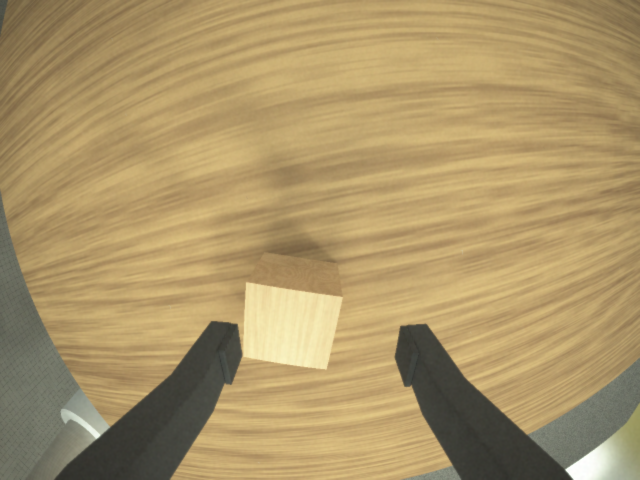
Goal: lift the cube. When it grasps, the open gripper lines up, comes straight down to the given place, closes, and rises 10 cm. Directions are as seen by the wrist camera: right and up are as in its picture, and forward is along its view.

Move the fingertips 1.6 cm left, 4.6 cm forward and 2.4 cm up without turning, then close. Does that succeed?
No.
